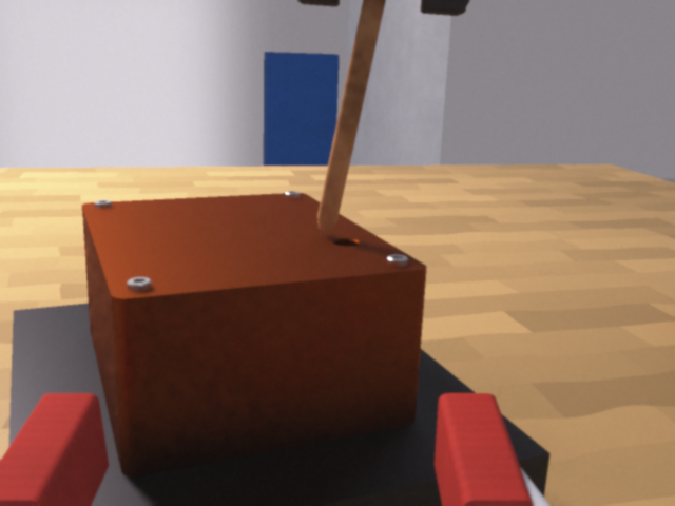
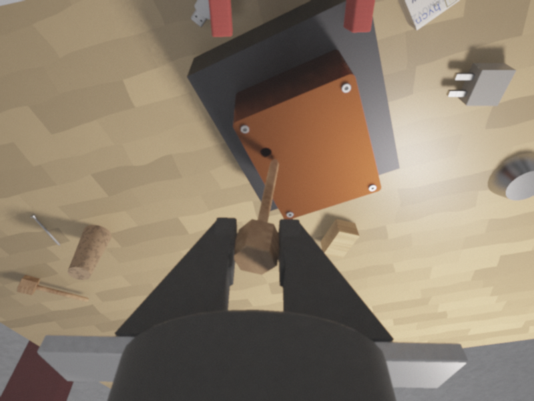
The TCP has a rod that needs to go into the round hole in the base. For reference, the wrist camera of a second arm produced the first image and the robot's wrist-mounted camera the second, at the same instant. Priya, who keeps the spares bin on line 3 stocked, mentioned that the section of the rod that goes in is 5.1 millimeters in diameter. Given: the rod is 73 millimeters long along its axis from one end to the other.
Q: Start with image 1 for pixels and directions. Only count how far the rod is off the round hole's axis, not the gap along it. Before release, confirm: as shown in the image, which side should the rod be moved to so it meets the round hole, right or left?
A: Right

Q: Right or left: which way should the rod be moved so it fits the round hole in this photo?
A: right

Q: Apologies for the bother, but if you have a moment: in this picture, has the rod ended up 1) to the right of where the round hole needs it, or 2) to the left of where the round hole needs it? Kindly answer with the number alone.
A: 2

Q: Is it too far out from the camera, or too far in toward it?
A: Too far out from the camera, 4.9 mm.

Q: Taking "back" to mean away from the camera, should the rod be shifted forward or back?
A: forward

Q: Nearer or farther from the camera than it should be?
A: farther

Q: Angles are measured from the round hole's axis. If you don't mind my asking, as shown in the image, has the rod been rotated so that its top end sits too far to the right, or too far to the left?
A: Its top end sits 10° too far to the right.

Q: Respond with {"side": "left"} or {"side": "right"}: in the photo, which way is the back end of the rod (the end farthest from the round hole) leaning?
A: {"side": "right"}
